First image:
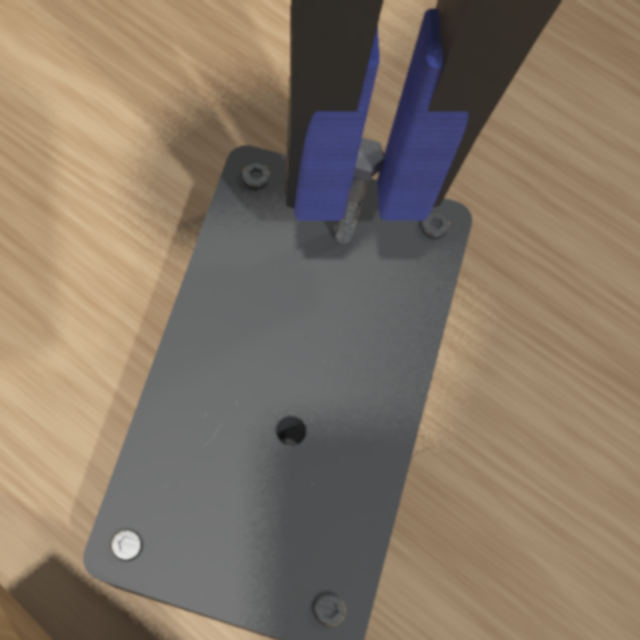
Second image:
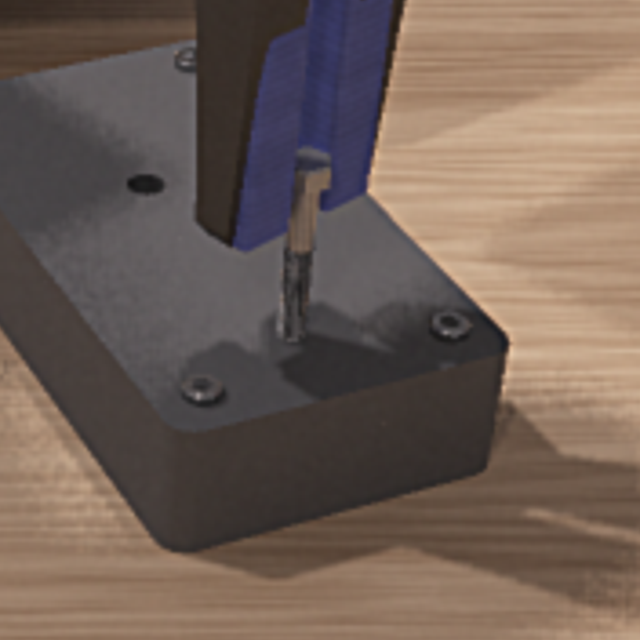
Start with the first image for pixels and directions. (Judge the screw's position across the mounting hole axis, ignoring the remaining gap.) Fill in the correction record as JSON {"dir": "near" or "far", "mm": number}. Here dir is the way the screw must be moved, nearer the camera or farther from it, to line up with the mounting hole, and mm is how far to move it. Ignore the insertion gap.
{"dir": "near", "mm": 32}
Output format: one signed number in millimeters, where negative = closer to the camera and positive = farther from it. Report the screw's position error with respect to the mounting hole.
32
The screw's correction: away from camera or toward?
Toward the camera.
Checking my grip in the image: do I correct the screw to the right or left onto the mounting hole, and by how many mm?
Left, 1 mm
